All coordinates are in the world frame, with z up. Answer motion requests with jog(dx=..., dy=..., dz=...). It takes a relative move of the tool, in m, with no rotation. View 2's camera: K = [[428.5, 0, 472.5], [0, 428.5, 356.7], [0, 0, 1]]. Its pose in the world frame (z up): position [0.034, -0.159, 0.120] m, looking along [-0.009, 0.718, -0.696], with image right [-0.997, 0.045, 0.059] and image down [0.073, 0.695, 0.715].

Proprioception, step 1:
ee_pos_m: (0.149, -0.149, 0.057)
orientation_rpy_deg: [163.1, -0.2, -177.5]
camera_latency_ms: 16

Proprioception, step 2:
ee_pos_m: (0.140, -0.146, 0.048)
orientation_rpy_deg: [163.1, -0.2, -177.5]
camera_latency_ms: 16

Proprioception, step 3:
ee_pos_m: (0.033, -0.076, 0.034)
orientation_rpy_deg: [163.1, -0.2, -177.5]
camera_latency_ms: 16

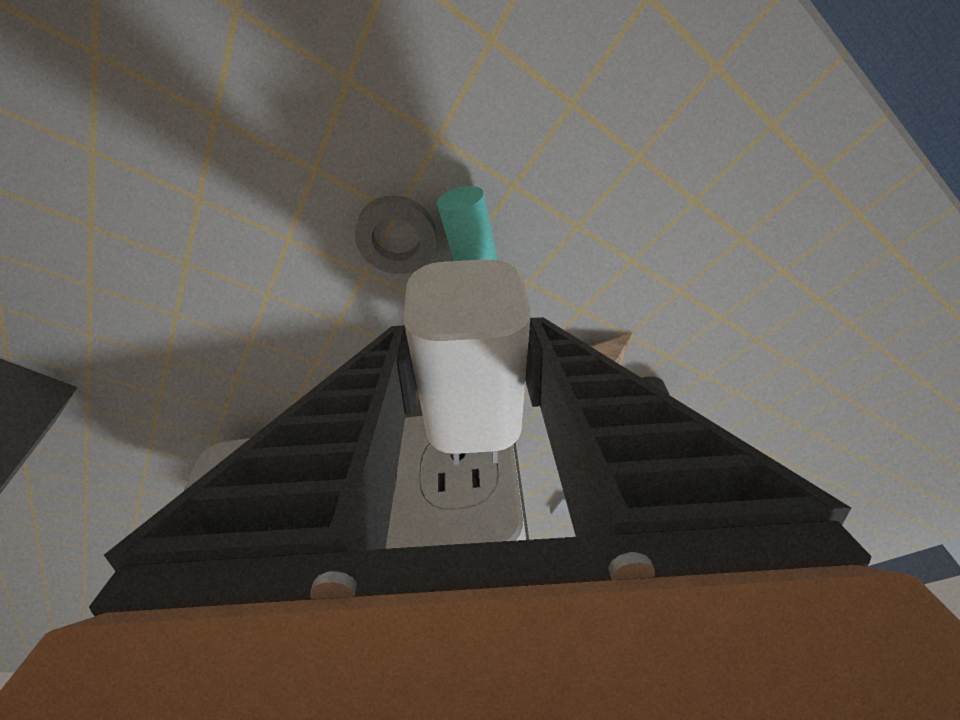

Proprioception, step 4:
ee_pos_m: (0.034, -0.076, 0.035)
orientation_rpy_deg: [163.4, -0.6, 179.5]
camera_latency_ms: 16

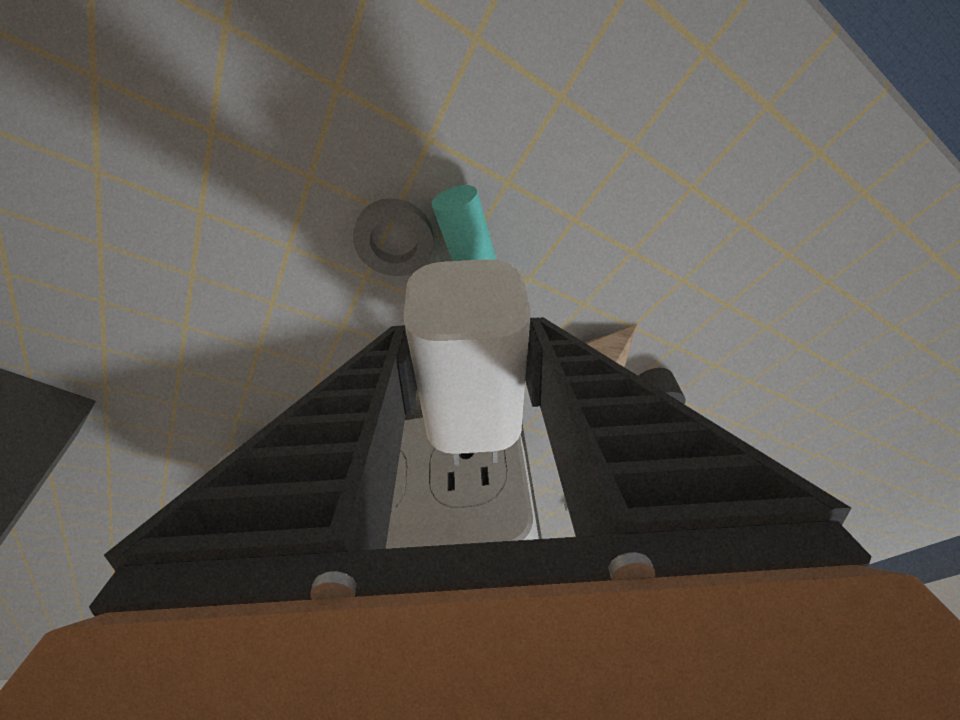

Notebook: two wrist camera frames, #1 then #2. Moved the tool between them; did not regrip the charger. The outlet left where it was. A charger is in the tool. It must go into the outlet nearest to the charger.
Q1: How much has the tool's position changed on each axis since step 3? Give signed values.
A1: (0.001, 0.000, 0.001)
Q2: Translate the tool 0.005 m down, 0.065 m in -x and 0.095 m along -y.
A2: jog(dx=-0.065, dy=-0.095, dz=-0.005)
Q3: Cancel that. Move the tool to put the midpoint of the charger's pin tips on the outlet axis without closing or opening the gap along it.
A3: jog(dx=0.006, dy=0.001, dz=-0.001)
